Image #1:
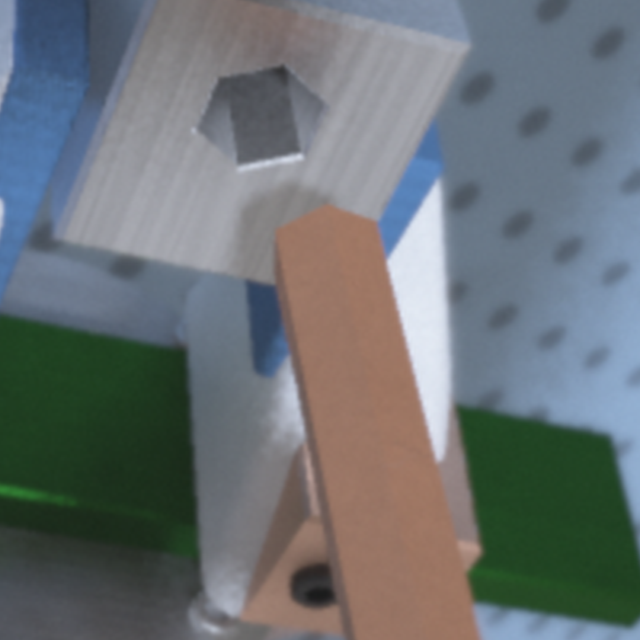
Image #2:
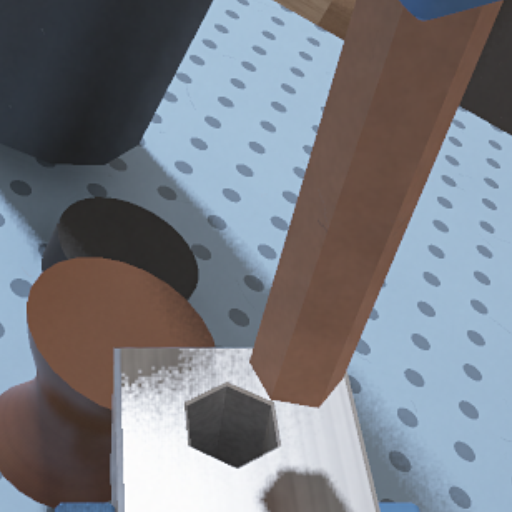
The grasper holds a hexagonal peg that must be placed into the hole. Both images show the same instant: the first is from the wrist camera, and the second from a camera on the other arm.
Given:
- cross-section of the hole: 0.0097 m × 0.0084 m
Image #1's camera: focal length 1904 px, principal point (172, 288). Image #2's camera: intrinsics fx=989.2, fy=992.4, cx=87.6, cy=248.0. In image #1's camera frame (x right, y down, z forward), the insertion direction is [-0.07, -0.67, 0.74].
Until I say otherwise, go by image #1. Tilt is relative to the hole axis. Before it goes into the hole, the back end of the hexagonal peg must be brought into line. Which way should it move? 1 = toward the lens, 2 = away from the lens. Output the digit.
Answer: 1

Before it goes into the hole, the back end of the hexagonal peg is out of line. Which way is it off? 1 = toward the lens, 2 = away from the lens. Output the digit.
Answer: 2

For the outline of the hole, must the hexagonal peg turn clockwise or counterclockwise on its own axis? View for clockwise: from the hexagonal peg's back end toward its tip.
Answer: Clockwise

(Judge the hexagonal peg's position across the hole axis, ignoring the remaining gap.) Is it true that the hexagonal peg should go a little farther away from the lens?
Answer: No
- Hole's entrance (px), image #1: (261, 119)
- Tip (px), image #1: (324, 246)
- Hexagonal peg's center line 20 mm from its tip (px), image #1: (373, 468)
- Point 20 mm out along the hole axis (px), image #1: (292, 303)
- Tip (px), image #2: (295, 370)
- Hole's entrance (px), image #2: (232, 423)
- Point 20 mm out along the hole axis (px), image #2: (256, 281)
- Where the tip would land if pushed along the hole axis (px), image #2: (279, 440)
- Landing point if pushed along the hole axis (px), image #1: (306, 152)
